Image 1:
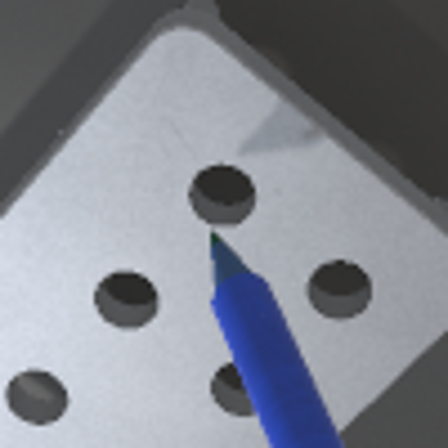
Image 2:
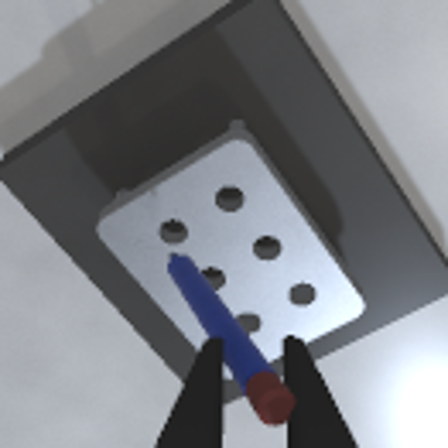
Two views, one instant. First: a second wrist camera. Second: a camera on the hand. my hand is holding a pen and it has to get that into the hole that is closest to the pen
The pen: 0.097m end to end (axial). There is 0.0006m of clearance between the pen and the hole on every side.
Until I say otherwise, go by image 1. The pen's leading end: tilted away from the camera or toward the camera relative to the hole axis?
Toward
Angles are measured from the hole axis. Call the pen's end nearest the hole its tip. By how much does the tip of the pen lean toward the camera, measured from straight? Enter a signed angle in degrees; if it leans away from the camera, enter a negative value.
7°
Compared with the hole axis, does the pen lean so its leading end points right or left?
Left
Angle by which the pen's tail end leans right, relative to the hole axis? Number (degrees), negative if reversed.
21
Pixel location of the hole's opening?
(222, 196)
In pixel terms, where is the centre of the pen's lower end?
(212, 232)
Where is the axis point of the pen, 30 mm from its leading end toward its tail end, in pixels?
(282, 390)
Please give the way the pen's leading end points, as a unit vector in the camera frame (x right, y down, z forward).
[-0.29, -0.65, 0.70]
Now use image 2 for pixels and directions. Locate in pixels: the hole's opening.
(173, 232)
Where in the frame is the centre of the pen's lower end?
(171, 253)
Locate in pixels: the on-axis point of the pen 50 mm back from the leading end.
(214, 315)
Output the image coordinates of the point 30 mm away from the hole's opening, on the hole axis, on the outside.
(165, 293)
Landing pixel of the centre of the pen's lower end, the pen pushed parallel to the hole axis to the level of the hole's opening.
(173, 233)
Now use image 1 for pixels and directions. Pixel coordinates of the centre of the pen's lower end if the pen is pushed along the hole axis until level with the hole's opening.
(219, 197)
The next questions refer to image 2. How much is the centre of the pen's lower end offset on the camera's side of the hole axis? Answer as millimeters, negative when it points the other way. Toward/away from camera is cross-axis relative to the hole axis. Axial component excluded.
-0.5
